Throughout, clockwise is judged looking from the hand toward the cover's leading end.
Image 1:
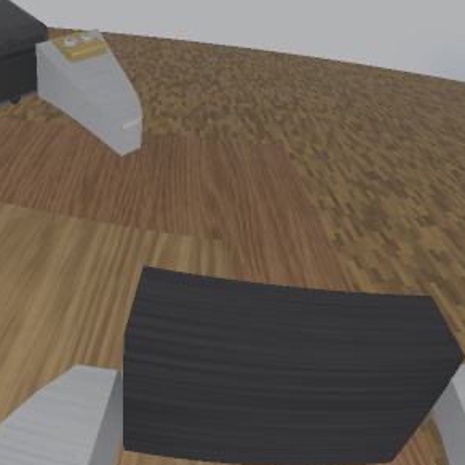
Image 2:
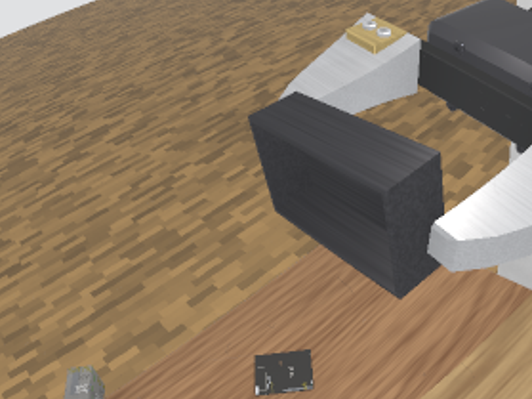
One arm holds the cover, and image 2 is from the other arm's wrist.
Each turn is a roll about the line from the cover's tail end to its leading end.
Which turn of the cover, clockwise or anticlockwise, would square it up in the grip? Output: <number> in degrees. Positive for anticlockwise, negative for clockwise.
11
